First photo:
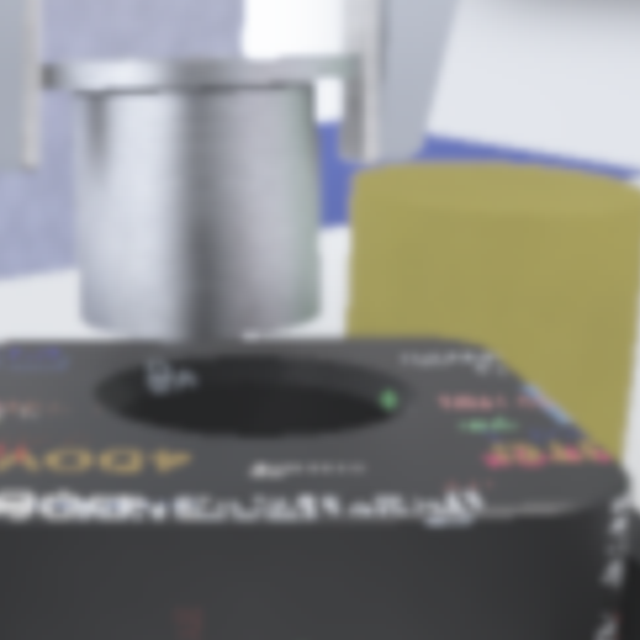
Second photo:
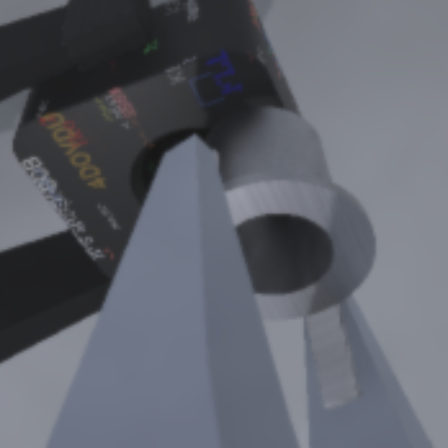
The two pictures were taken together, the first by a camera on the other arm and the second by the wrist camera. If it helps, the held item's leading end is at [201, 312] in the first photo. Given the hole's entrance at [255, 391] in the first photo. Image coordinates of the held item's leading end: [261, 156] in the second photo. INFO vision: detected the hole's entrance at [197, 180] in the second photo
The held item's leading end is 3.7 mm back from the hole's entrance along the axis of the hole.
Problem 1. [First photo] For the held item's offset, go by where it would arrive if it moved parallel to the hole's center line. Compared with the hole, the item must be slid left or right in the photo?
Right

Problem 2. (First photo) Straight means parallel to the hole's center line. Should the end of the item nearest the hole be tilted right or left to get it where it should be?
left

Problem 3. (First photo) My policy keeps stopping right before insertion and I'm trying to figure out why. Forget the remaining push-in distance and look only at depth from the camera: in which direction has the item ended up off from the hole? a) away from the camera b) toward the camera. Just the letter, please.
a
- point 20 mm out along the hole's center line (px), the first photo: [258, 139]
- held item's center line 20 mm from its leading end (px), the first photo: [193, 87]
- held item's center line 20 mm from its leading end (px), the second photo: [273, 242]
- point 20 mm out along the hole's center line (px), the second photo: [201, 266]
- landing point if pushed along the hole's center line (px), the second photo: [259, 143]
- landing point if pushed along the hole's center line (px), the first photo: [200, 352]

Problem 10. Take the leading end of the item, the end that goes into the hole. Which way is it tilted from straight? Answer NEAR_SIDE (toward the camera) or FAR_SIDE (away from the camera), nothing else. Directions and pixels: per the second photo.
FAR_SIDE

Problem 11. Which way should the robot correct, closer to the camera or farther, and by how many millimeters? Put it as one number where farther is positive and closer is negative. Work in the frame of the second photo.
+7.7 mm
